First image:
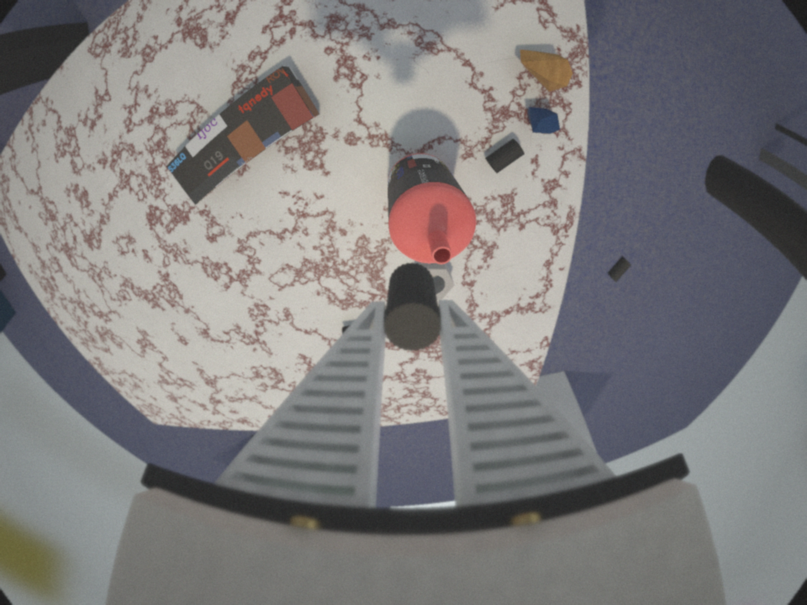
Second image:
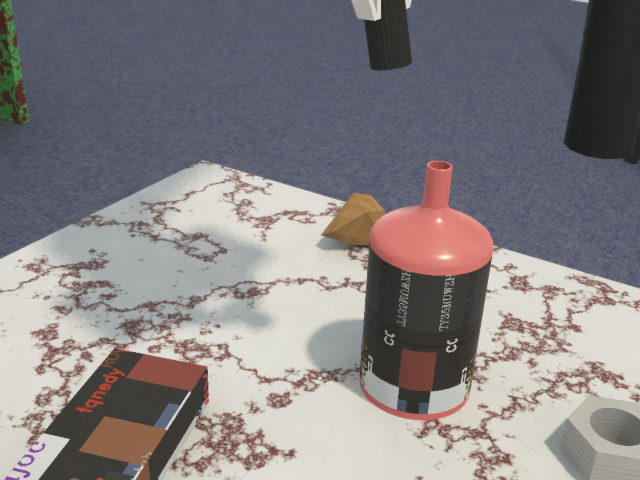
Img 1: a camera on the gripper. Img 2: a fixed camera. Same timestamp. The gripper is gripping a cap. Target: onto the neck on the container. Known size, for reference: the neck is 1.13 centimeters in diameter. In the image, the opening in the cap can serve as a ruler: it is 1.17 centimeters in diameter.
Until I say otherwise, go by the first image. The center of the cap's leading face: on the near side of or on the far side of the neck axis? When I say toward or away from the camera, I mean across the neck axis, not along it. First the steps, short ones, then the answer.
The first image: leading end at (411, 283), neck at (442, 255)
The second image: leading end at (391, 65), neck at (439, 165)
Let g be the gap along the axis, d the offset away from the first image's camera, and s the offset to the right in the first image
s ≈ -16.1 mm
In the first image it looks 6.8 mm out along the axis: 0.55 g + 0.83 d + 0.07 s = 6.8
In the second image it looks 38.4 mm out along the axis: 0.92 g - 0.11 d + 0.37 s = 38.4
Solving: g = 45.7 mm, d = -20.8 mm
=> near side

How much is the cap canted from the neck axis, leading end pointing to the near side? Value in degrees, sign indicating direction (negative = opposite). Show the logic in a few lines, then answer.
If it were straight, the cap would be seen about 37° from end-on
It's seen about 26° from end-on
Its tail end leans 37 - 26 = 11° to the near side, so its leading end points to the far side
=> -11
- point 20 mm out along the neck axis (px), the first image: (448, 277)
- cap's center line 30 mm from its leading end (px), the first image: (412, 327)
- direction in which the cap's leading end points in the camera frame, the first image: [0.02, -0.50, 0.87]
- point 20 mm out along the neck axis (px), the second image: (444, 122)
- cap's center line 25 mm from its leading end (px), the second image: (383, 2)
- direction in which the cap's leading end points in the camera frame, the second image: [0.16, 0.90, 0.40]
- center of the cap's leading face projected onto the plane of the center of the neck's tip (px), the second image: (383, 168)
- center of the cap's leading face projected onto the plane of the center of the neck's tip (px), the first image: (404, 229)
